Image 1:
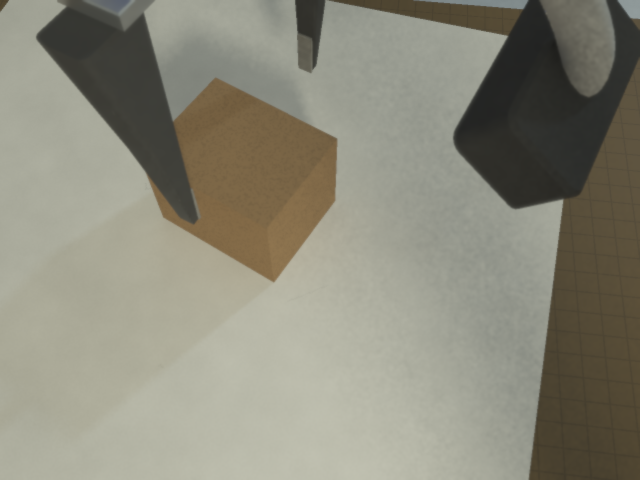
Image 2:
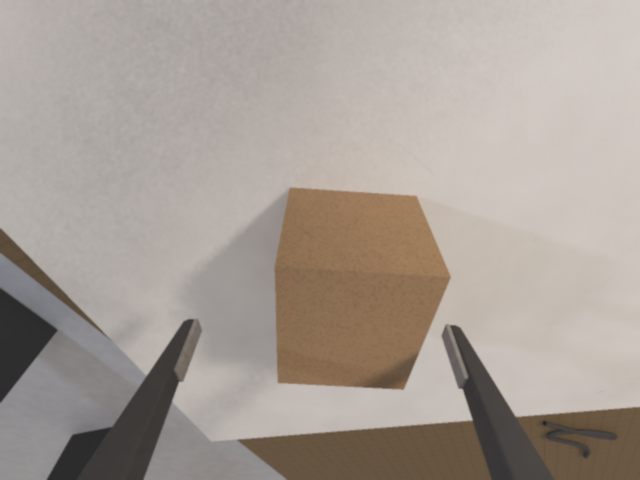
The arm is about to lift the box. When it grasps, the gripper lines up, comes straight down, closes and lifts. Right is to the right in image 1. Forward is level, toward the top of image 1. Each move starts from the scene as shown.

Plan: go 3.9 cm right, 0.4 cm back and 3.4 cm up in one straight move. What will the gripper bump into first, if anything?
Nothing

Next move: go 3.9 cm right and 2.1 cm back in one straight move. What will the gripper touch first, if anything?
Nothing

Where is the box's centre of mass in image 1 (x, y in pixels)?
(244, 180)
